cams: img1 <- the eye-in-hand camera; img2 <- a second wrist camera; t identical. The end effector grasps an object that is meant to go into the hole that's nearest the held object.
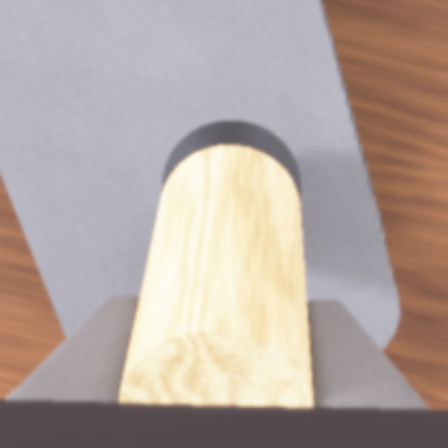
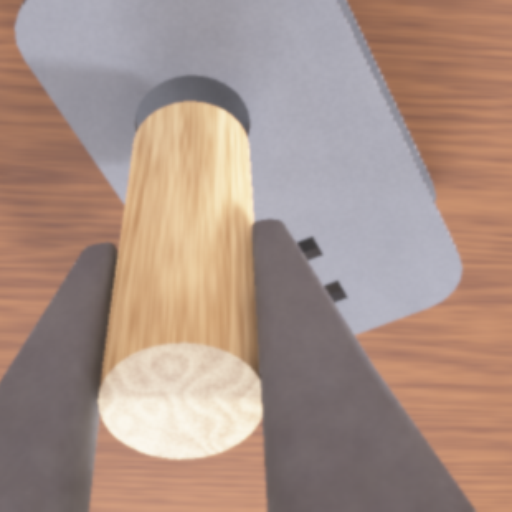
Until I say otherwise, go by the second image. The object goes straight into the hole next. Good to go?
Yes. It's lined up and straight, so slide it straight in.
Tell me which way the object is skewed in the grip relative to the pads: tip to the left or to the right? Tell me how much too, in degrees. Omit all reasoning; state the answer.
0.0°
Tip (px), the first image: (230, 210)
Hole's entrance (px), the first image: (231, 185)
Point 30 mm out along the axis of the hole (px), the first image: (224, 286)
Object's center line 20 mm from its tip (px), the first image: (225, 280)
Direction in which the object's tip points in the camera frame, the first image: [0.04, -0.40, 0.92]
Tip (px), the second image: (191, 150)
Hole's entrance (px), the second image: (192, 125)
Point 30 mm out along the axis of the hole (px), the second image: (188, 248)
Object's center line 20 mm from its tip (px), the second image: (188, 235)
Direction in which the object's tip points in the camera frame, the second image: [-0.03, -0.46, 0.89]
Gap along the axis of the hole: 8 mm
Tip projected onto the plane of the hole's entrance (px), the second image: (191, 123)
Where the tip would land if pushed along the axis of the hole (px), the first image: (231, 187)
